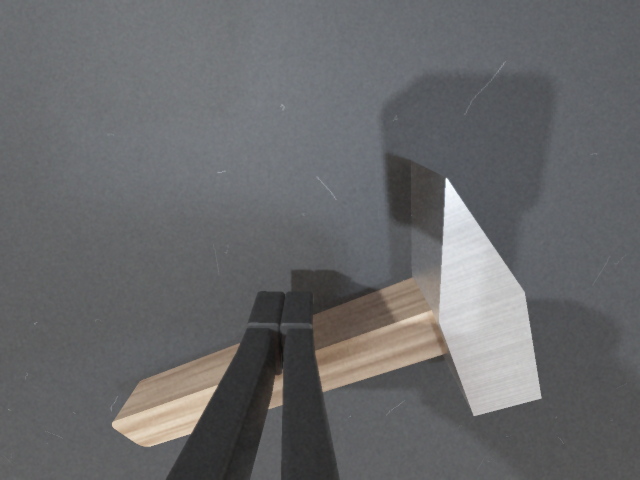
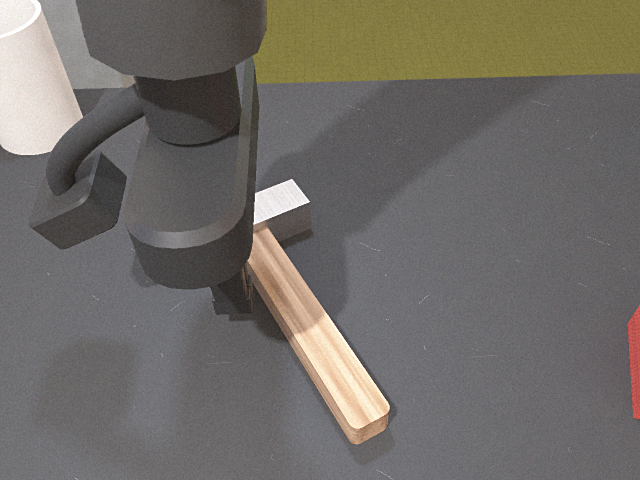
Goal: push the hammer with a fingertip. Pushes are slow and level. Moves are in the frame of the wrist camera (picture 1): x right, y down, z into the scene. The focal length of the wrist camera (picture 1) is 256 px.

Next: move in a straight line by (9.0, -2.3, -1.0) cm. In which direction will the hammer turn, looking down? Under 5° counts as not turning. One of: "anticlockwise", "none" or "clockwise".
clockwise

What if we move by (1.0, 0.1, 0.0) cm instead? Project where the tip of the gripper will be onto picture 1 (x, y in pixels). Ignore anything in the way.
(315, 318)
